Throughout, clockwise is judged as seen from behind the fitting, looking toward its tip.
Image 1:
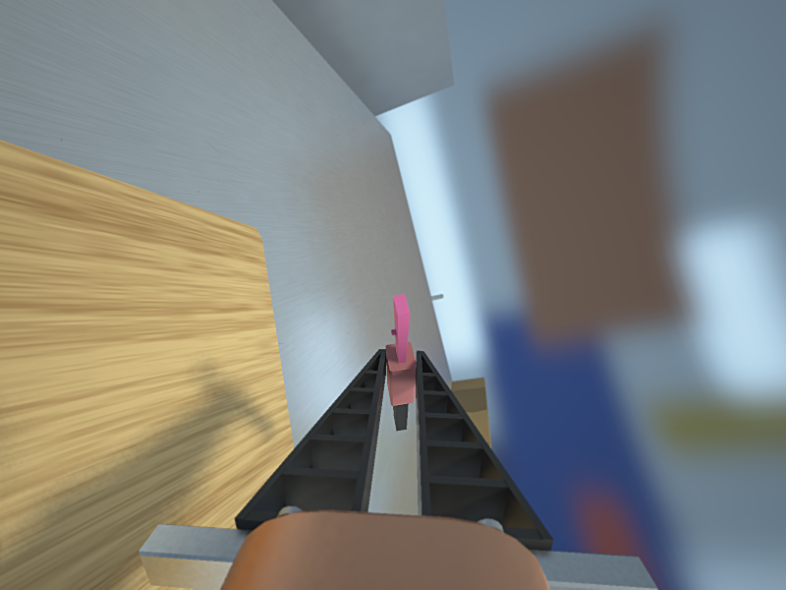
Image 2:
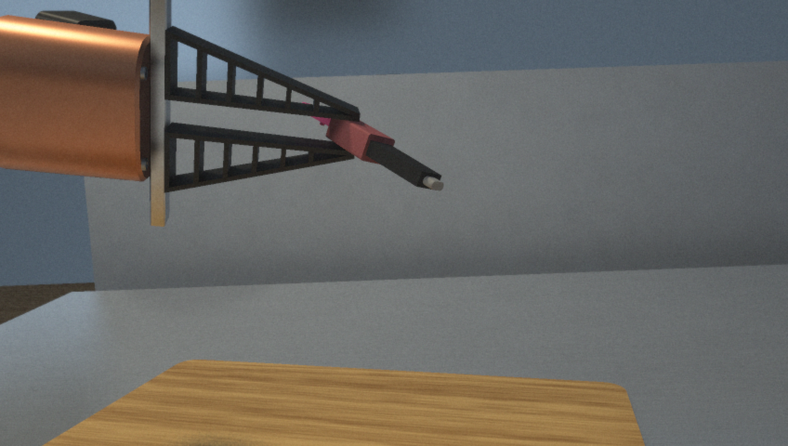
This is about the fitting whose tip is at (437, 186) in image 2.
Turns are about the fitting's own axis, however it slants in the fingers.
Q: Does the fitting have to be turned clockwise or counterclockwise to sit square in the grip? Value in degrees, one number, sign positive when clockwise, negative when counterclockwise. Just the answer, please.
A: 13
